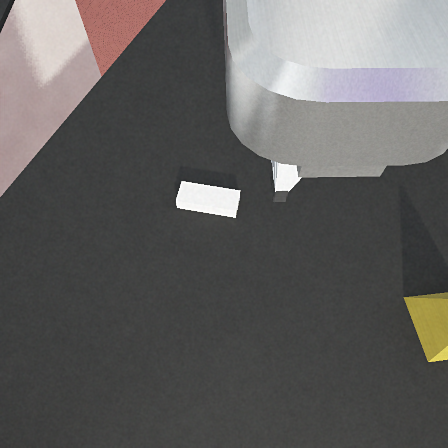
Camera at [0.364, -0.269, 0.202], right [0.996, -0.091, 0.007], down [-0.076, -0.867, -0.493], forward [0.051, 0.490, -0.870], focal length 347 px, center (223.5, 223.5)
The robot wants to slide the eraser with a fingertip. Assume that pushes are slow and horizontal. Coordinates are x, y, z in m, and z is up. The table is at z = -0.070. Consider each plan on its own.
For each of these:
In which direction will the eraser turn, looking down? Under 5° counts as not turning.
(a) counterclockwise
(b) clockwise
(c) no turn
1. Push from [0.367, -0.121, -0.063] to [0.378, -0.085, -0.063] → a
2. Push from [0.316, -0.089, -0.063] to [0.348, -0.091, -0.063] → c
